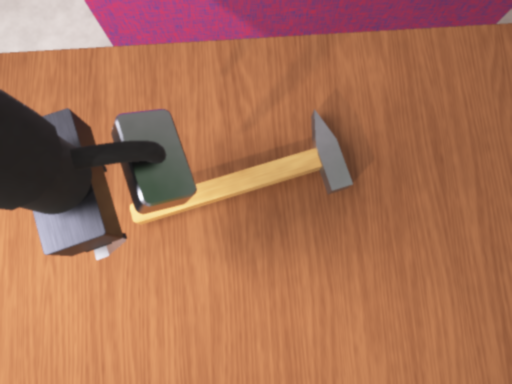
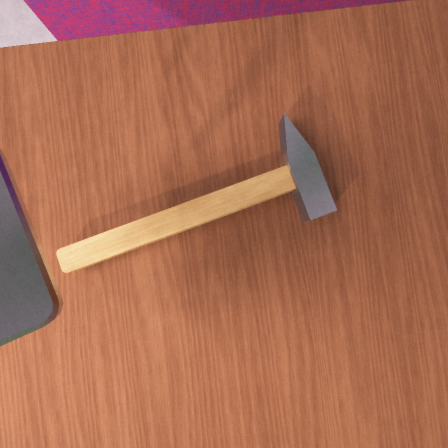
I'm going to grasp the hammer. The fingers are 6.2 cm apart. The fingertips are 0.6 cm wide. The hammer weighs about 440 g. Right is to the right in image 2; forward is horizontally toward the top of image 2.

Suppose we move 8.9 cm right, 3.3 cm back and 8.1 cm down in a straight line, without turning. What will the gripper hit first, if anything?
Nothing
